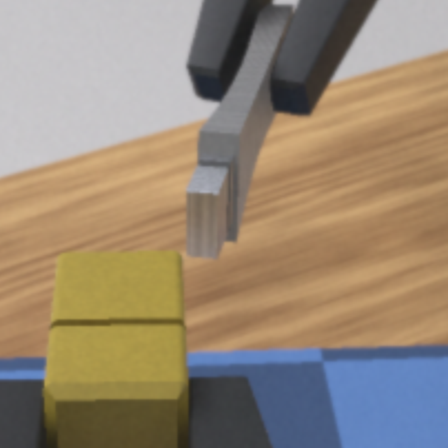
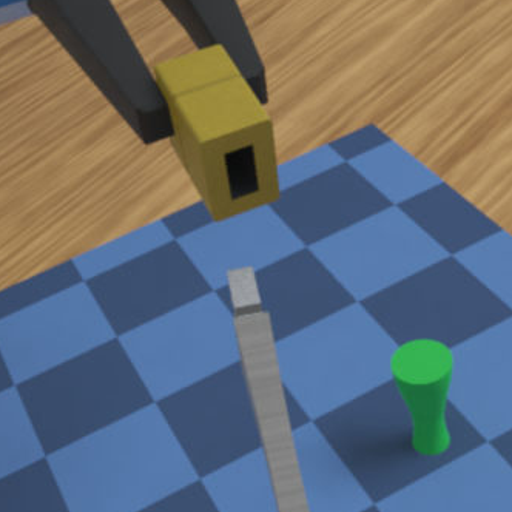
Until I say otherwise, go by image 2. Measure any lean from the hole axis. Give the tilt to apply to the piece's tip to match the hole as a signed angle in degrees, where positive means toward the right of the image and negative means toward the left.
-14°
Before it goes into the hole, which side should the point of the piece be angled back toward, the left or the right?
It should be angled back toward the left.
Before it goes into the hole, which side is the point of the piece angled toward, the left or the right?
It's angled toward the right.
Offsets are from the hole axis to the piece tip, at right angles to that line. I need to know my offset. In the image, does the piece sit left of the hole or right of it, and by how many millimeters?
Left of it, 9.8 mm
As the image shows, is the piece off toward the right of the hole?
No
